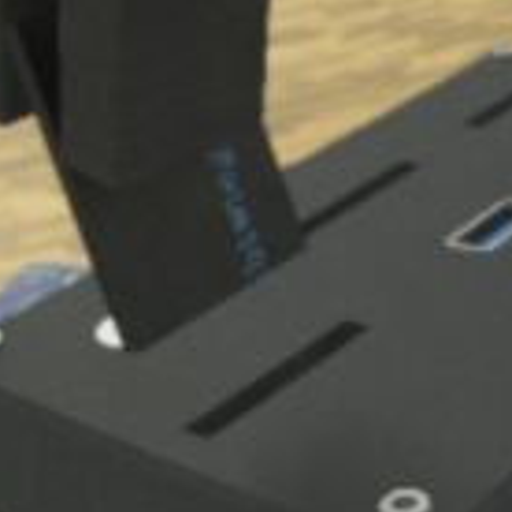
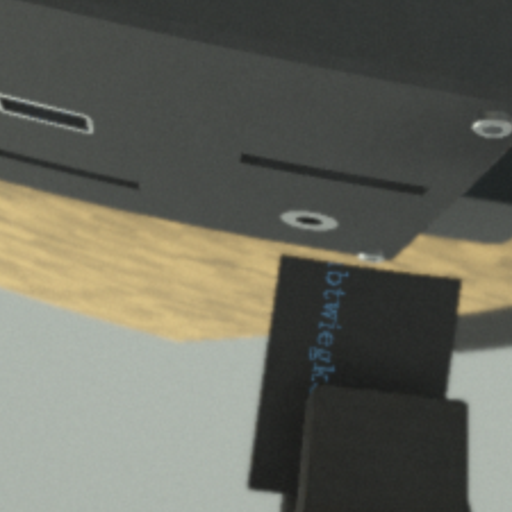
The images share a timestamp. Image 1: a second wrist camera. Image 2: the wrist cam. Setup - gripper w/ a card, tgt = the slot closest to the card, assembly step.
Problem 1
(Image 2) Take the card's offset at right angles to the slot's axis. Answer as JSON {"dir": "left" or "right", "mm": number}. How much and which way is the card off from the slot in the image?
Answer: {"dir": "right", "mm": 6}

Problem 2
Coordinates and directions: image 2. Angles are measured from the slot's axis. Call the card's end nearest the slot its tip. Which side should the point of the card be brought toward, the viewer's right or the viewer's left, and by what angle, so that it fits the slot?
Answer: The viewer's left, 2°

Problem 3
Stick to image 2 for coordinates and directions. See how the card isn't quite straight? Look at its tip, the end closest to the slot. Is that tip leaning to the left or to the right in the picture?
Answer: Right

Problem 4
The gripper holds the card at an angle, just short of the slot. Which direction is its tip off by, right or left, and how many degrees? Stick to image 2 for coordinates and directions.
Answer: Right, 2 degrees

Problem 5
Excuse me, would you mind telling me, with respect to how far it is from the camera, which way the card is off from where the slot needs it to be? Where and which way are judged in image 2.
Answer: Too far from the camera

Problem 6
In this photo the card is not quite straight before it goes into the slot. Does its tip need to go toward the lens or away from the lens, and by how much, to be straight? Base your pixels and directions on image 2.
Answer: Away from the lens, 15°
